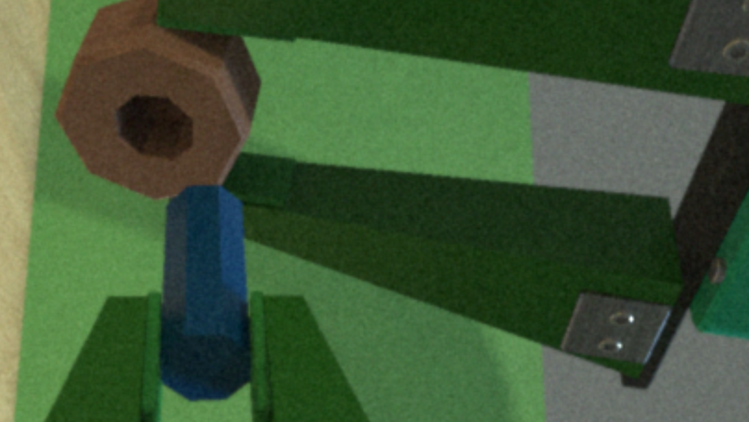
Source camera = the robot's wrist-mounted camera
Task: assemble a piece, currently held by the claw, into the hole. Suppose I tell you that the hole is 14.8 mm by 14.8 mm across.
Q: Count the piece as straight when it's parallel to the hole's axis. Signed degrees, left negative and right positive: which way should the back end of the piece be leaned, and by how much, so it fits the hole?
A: -8°

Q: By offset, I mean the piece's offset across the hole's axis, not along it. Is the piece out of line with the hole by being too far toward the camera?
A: No

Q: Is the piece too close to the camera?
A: No.

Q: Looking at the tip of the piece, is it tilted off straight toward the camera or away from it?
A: Away

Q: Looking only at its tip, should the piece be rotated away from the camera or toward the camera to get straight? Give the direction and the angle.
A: Toward the camera, 10°

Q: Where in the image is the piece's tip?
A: (204, 216)

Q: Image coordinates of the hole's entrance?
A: (154, 128)

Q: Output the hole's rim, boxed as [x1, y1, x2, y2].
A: [114, 95, 193, 160]

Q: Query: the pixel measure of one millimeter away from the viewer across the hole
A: 4.2

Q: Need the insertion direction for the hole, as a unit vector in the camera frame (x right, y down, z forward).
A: [0.16, -0.70, 0.69]

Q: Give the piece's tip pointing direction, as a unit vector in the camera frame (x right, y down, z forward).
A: [-0.02, -0.62, 0.78]

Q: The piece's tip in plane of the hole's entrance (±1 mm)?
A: No

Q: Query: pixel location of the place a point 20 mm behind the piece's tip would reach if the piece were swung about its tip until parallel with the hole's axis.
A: (183, 296)

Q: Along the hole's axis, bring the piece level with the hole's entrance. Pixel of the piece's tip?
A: (218, 162)

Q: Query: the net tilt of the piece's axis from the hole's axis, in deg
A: 13 degrees
